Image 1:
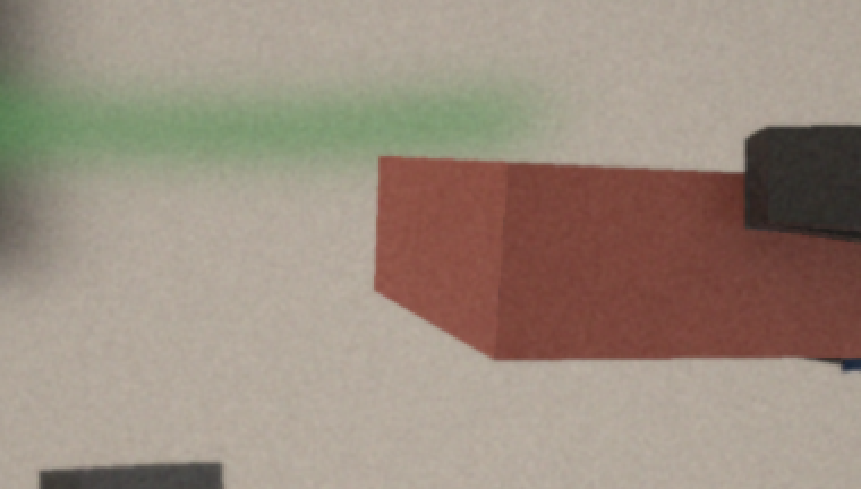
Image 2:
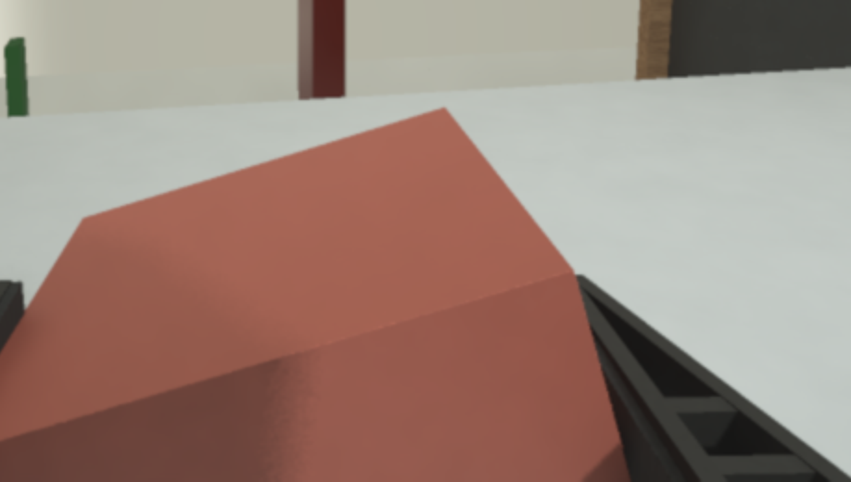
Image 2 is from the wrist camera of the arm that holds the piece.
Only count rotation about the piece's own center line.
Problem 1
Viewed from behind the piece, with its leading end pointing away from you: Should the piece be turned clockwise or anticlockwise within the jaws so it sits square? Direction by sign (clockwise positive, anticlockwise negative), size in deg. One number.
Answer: 17
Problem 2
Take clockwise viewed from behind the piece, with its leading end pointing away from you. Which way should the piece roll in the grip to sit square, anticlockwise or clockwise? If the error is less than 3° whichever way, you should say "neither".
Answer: clockwise
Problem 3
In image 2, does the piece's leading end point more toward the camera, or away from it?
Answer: away
